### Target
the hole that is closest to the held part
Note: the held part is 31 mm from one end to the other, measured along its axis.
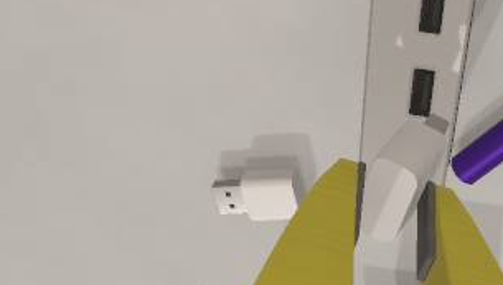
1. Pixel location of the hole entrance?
[421, 93]
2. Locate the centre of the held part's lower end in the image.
[431, 139]
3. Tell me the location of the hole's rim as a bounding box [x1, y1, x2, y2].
[408, 67, 435, 117]
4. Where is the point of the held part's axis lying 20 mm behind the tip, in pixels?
[402, 176]
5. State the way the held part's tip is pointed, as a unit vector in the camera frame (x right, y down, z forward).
[0.32, -0.41, 0.85]
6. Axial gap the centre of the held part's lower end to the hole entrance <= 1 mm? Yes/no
No
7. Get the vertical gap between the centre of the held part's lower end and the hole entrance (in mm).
16.8 mm
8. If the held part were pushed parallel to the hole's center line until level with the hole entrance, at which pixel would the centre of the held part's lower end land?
[438, 103]
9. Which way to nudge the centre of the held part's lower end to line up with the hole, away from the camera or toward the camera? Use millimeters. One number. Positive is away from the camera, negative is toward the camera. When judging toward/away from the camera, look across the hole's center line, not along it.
-1.9
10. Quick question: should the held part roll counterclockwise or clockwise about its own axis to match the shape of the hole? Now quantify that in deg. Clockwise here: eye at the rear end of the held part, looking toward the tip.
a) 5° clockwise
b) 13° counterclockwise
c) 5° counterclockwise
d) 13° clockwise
b
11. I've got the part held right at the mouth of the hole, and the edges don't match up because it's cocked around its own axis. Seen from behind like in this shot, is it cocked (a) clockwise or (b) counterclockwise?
a
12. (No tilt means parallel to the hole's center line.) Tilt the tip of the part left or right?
Left
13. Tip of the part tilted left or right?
Right
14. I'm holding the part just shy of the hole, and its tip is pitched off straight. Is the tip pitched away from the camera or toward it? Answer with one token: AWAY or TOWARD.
AWAY
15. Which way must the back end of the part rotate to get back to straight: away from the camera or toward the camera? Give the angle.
Away from the camera, 6°
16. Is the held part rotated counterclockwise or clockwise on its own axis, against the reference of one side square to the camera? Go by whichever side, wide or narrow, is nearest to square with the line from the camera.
Counterclockwise
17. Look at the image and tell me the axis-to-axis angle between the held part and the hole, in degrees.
14°
